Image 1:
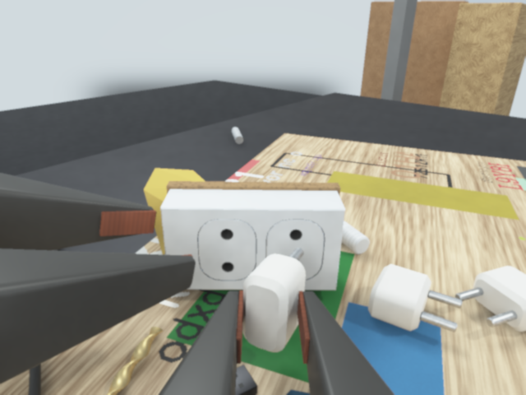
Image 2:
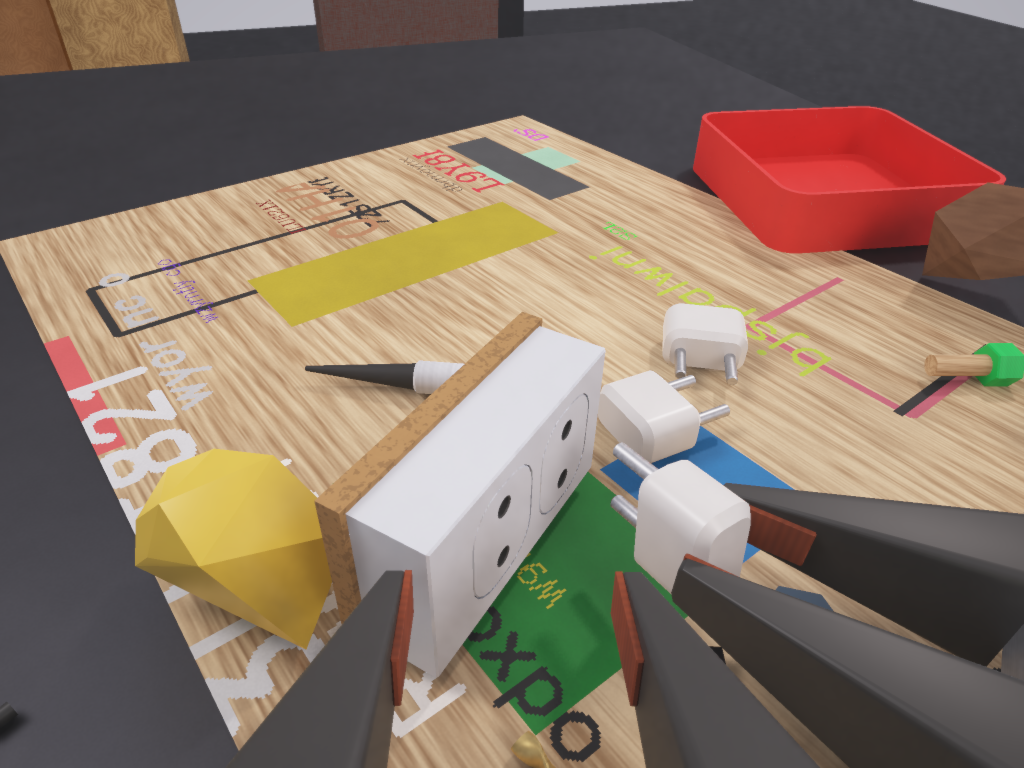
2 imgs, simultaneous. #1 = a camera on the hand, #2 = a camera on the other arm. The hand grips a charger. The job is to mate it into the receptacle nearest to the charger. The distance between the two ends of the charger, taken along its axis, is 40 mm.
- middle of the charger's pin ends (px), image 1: [298, 270]
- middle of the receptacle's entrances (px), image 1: [294, 251]
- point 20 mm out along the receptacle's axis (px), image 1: [298, 275]
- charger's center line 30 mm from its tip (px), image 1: [271, 304]
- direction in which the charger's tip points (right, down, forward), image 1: [0.42, -0.29, 0.86]
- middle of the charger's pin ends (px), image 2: [616, 475]
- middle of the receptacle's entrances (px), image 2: [564, 454]
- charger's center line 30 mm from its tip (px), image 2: [695, 540]
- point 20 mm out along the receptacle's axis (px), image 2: [629, 481]
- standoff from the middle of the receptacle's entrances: 16.1 mm
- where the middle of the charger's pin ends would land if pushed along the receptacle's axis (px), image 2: [564, 453]
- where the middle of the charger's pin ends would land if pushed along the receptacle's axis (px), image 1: [295, 251]
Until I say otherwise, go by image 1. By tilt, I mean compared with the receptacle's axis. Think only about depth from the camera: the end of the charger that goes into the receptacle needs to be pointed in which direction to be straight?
Toward the camera
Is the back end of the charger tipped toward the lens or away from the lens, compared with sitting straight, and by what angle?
Toward the lens, 10.4°
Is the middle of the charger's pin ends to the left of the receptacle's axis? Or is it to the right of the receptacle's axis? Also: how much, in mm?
right, 0.2 mm
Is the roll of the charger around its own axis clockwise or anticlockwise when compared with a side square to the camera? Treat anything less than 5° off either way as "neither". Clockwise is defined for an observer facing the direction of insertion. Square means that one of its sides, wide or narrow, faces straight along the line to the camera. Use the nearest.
anticlockwise
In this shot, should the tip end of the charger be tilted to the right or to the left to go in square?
It should be tilted to the left.
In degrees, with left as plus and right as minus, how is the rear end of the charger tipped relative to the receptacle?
+24.3°
